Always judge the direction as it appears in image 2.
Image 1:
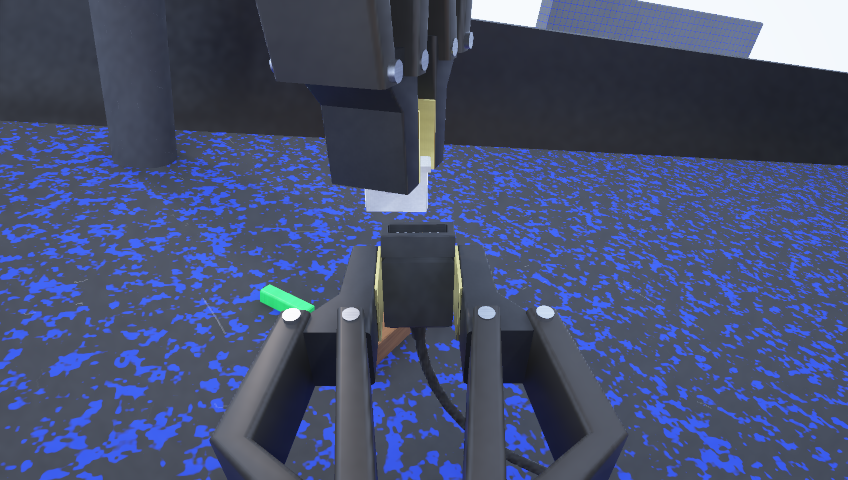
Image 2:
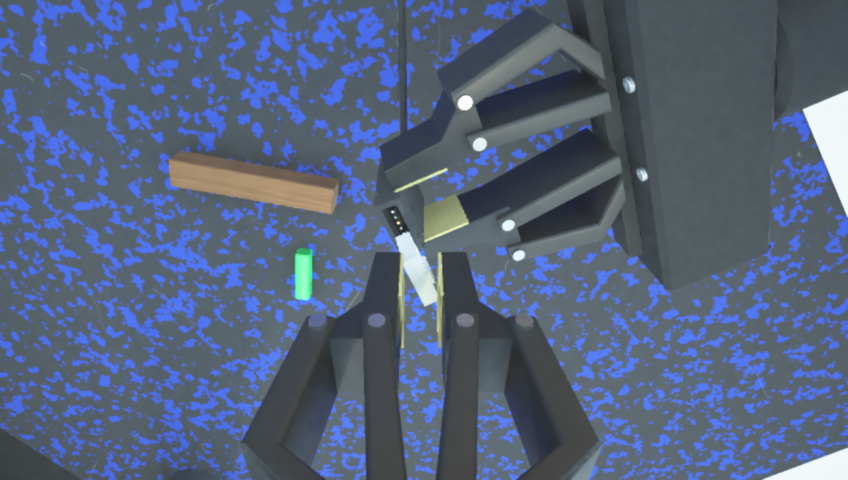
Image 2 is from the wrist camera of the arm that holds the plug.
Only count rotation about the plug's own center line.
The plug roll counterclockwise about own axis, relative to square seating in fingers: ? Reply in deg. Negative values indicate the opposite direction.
22
